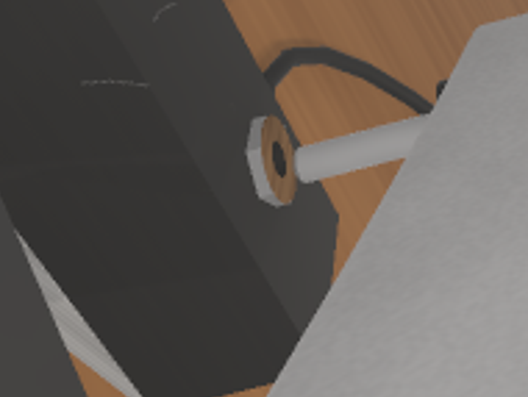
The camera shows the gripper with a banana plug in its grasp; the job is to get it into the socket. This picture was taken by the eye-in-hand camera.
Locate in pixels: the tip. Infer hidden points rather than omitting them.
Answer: x=297, y=166
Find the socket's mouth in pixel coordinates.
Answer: x=278, y=159
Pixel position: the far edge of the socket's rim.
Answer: x=285, y=157
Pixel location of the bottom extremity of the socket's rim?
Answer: x=282, y=177
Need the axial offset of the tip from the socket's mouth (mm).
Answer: 1.9
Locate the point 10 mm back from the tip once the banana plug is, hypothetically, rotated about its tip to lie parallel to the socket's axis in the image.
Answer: x=382, y=144
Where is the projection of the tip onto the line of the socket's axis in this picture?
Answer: x=295, y=155
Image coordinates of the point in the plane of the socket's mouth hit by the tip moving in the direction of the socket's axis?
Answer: x=281, y=170
